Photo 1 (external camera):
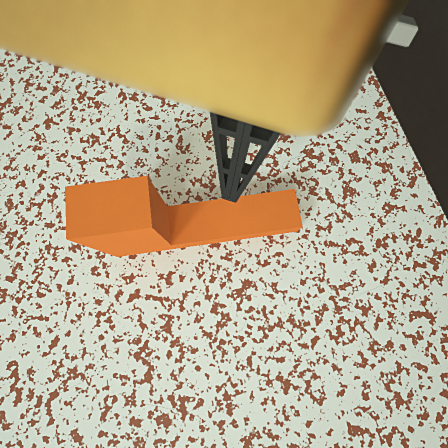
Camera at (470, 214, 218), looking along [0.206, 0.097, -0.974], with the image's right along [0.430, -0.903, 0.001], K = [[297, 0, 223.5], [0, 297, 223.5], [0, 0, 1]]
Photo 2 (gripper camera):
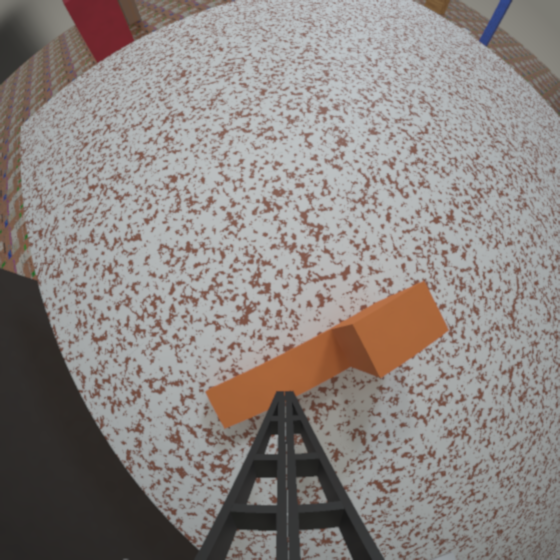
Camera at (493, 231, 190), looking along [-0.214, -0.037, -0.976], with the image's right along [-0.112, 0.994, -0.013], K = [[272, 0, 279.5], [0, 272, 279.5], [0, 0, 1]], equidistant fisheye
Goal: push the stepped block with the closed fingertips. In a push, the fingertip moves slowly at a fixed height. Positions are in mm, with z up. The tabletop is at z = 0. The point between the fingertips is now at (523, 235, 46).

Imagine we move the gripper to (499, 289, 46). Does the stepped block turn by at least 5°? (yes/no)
yes
